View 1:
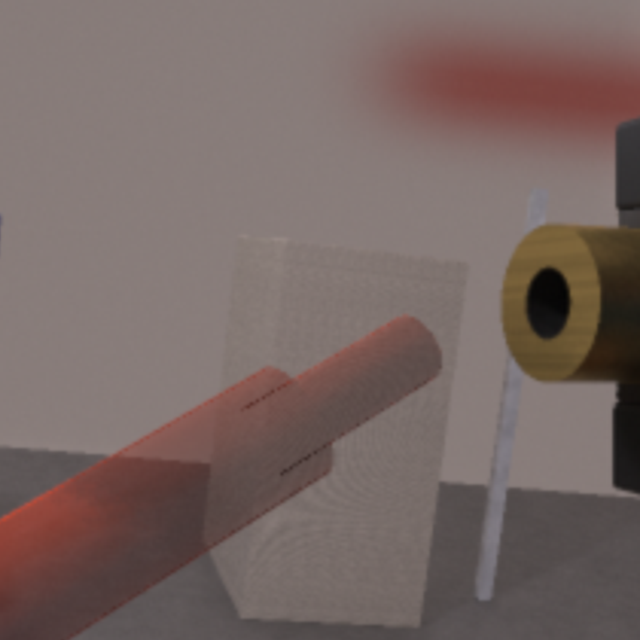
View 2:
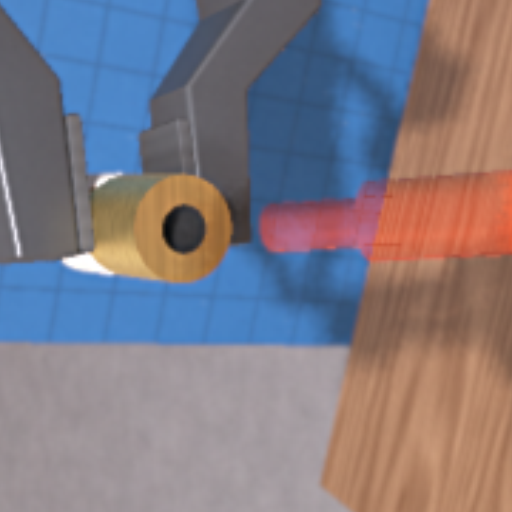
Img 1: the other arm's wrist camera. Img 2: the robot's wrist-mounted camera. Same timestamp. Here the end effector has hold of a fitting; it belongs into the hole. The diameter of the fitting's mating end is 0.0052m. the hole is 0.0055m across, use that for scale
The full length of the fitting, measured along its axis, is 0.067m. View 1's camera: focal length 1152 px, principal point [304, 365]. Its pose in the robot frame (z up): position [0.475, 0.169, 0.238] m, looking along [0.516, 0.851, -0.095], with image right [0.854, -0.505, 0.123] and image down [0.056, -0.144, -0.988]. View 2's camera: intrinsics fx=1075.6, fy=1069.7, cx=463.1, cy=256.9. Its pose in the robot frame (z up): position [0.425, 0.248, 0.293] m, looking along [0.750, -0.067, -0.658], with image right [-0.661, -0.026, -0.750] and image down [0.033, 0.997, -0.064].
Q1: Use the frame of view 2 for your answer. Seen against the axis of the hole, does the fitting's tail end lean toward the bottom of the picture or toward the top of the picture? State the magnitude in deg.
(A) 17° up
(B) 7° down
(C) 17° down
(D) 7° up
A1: D

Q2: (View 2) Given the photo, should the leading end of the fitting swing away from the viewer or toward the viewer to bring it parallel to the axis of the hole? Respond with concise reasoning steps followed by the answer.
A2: If it were straight, the fitting would be seen about 35° from end-on
It's seen about 61° from end-on
Its tail end leans 61 - 35 = 26° away from the viewer, so its leading end points toward the viewer
Final answer: Away

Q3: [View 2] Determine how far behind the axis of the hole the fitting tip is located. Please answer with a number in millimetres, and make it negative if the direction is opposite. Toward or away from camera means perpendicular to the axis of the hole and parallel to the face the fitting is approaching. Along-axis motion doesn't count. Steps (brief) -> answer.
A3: View 2: leading end at [270, 227], hole at [184, 229]
View 1: leading end at [418, 346], hole at [547, 303]
Let g be the gap along the axis, d the offset away from view 2's camera, and s the offset downward in view 2
s ≈ -0.8 mm
In view 2 it looks 9.0 mm out along the axis: 0.51 g + 0.86 d + 0.01 s = 9.0
In view 1 it looks 9.1 mm out along the axis: 0.79 g + 0.03 d + 0.61 s = 9.1
Solving: g = 12.0 mm, d = 3.4 mm
Final answer: 3.4

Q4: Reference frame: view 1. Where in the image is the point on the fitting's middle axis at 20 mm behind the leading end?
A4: [196, 481]

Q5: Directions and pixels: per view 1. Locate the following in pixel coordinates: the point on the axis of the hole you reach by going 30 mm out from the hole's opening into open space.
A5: [184, 293]

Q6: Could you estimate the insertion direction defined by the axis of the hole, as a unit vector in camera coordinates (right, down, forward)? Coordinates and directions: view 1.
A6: [0.90, 0.00, 0.43]

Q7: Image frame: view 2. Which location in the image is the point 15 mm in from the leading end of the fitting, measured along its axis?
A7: [399, 219]

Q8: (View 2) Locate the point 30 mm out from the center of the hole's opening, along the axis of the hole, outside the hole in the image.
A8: [352, 241]

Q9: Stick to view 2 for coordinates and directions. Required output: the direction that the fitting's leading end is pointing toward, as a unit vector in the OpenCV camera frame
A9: [-0.95, 0.05, 0.32]

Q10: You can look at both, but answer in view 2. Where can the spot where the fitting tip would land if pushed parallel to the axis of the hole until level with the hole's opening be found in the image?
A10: [210, 223]

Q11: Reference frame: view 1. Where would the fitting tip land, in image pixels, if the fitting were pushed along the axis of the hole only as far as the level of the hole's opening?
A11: [550, 347]

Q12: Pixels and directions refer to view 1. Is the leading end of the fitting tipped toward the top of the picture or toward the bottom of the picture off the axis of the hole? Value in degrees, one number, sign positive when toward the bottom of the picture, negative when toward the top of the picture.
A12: -26

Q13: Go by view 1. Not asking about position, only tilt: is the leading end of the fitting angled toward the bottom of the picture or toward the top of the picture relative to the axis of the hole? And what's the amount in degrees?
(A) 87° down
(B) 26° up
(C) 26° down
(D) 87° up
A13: B
